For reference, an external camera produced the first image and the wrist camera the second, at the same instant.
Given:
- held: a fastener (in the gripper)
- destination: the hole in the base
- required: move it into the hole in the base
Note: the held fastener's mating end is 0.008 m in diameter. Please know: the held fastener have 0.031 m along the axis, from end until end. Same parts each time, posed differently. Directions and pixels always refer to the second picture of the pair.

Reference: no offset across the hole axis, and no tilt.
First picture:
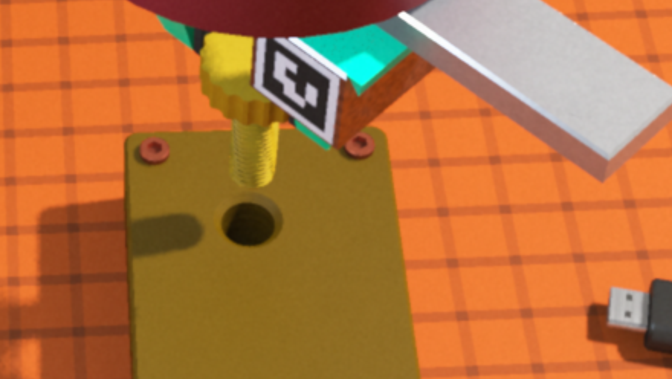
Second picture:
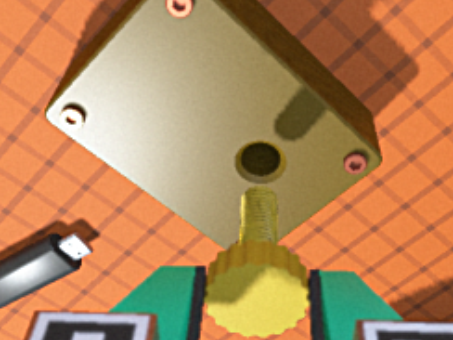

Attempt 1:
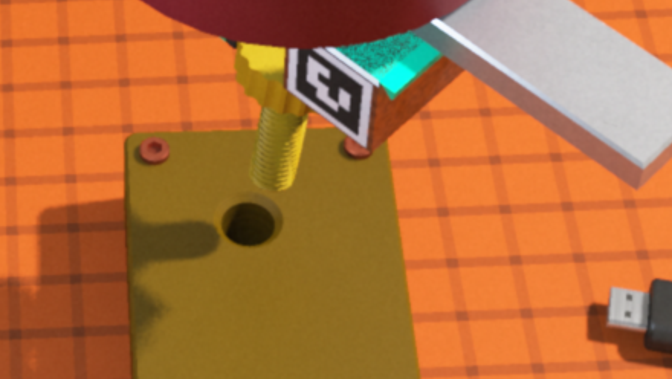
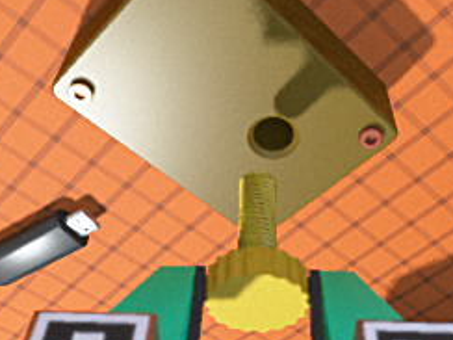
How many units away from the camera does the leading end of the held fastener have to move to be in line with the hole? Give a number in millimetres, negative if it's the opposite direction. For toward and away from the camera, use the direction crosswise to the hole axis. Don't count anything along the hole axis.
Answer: -1.0
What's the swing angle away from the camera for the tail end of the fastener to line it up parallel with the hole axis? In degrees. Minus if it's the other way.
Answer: -8
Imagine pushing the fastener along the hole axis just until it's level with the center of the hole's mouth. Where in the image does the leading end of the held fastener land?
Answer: (258, 141)

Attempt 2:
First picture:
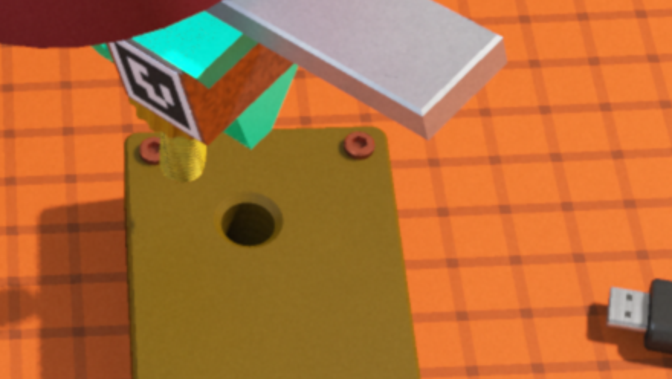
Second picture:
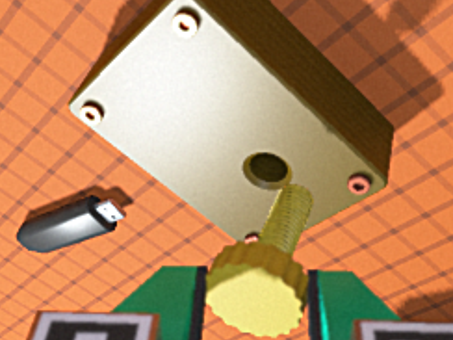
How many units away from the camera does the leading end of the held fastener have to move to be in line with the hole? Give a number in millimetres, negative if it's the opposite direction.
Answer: 8.9
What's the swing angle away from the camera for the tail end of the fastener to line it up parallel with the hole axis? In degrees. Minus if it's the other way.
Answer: 4
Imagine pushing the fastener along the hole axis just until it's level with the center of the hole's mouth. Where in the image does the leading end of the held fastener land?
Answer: (307, 154)
